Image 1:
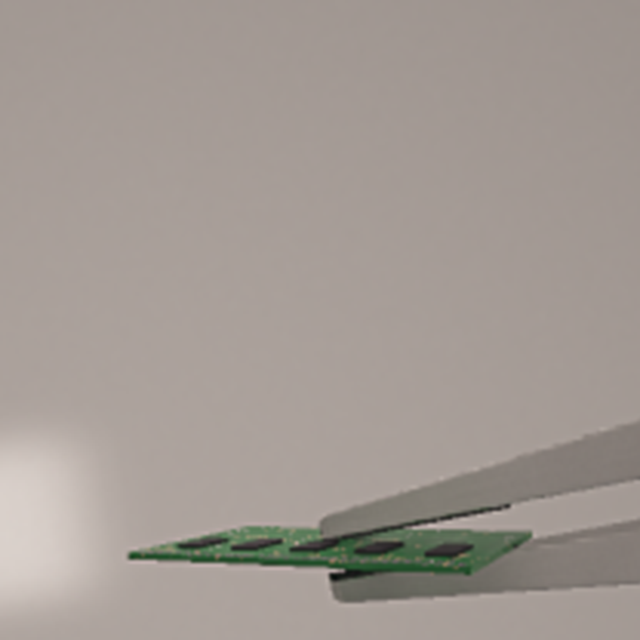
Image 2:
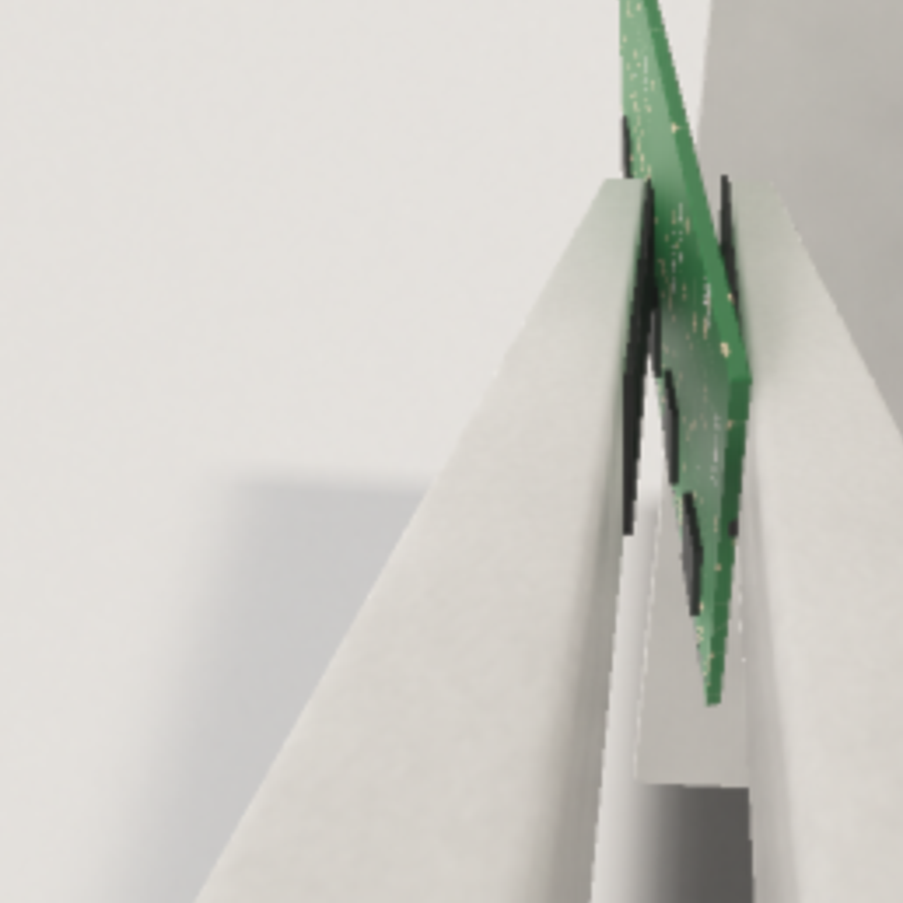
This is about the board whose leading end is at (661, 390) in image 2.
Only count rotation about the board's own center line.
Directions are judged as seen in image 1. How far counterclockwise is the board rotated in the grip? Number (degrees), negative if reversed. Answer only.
-11
